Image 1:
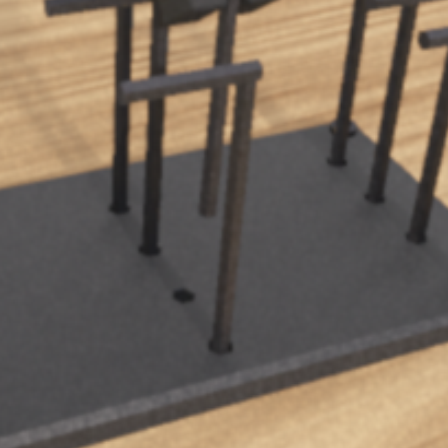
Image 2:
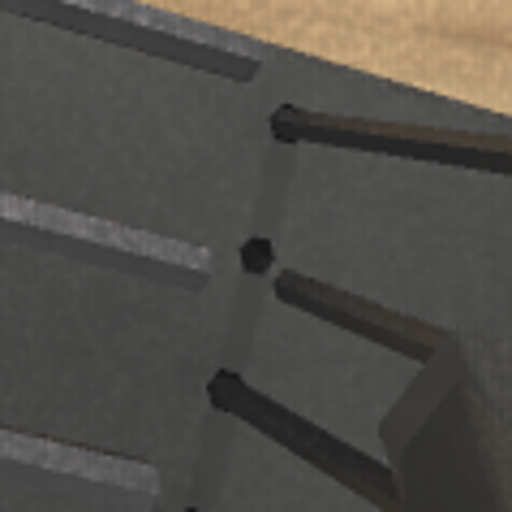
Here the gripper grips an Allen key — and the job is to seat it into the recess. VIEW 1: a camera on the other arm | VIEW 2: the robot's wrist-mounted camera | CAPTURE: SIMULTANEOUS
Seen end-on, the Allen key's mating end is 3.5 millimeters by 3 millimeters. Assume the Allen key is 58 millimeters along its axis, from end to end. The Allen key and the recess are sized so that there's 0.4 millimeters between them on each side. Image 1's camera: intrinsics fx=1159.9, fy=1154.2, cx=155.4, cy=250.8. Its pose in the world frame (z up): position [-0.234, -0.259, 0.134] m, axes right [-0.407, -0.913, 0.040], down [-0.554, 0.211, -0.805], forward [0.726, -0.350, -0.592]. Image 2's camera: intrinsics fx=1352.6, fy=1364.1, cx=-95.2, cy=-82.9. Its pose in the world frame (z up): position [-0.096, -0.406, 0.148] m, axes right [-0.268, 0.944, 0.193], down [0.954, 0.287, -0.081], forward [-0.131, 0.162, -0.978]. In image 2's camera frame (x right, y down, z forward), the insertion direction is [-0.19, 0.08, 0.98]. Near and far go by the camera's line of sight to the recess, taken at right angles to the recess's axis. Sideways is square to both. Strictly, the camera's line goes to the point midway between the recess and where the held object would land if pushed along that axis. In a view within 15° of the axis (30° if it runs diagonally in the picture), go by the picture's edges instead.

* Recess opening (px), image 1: [183, 295]
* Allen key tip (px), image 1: [207, 213]
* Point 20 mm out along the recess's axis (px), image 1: [189, 202]
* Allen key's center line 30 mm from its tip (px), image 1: [223, 55]
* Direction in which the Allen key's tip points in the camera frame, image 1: [-0.06, 0.81, 0.58]
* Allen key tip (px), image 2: [287, 285]
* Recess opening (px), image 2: [258, 255]
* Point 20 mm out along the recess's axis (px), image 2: [351, 289]
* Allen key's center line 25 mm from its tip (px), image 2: [426, 343]
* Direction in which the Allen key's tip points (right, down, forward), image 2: [-0.17, 0.08, 0.98]
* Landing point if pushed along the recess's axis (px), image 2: [220, 259]
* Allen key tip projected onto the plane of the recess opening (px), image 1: [201, 285]
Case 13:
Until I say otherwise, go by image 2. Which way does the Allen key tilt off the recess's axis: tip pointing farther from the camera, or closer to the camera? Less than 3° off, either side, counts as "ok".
ok
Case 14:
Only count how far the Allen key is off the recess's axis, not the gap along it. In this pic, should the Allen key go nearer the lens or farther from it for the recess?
Farther
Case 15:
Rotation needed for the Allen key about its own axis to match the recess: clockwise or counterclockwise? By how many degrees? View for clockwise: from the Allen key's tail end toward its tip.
Unclear from this view: probably between 9° clockwise and 22° counterclockwise. I'd look again from closer, or from another side.
